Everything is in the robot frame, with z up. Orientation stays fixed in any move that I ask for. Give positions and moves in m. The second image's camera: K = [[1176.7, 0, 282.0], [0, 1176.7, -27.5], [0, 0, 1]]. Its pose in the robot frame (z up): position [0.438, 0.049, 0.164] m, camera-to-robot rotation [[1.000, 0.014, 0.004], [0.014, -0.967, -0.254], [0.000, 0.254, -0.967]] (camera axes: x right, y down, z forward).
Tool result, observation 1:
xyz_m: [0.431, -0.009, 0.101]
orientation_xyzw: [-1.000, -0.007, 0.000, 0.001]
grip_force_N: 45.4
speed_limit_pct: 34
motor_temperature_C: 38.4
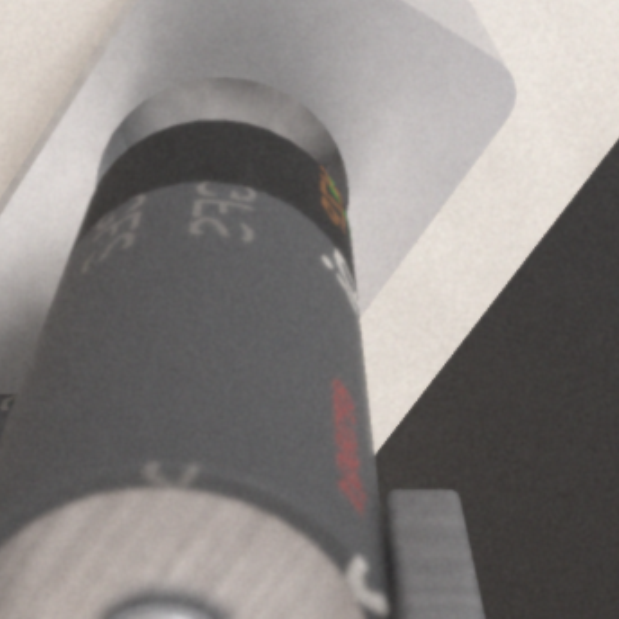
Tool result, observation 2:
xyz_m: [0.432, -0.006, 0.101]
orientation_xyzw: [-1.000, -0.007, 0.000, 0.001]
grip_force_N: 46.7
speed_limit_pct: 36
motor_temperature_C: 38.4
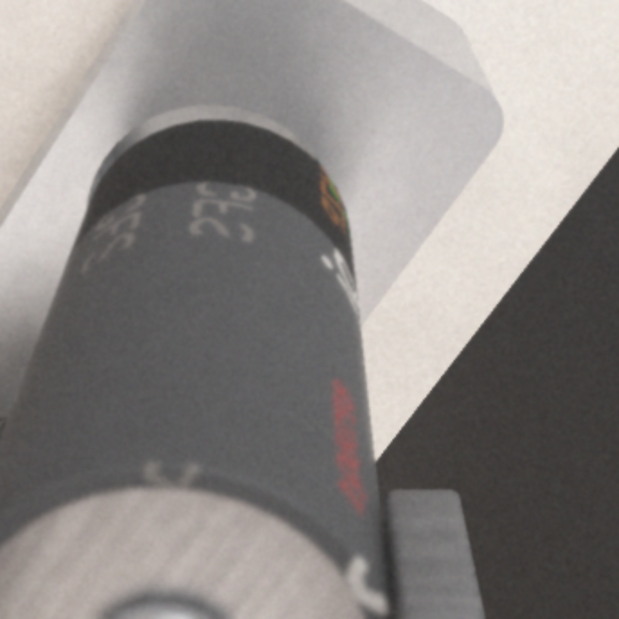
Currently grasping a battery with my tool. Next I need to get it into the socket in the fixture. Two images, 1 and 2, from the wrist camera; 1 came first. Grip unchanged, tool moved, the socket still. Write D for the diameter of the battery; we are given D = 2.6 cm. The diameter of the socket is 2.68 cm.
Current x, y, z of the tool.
[0.432, -0.006, 0.101]
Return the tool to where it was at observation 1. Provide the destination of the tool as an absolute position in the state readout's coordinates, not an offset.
[0.431, -0.009, 0.101]
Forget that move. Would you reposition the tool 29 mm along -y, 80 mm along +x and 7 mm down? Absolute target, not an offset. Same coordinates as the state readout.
[0.512, -0.035, 0.094]
